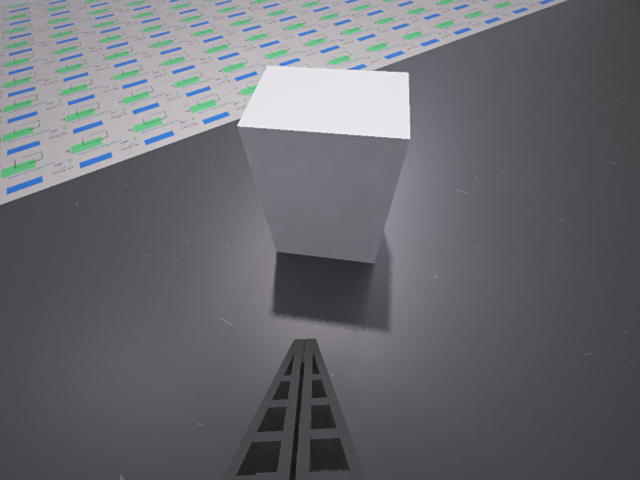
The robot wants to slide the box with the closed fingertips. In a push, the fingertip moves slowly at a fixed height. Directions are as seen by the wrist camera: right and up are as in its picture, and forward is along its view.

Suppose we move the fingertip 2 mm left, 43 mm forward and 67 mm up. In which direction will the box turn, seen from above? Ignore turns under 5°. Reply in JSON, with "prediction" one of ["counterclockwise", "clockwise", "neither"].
{"prediction": "clockwise"}

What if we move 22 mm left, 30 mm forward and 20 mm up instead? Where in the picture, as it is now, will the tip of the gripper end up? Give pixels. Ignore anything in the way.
(271, 295)

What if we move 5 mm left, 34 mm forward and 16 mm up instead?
(300, 299)
